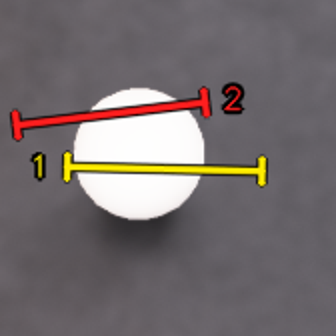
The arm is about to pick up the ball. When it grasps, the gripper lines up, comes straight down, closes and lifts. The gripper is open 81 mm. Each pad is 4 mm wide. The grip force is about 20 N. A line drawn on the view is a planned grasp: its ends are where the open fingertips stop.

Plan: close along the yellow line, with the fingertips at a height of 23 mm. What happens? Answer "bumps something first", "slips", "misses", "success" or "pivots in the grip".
success
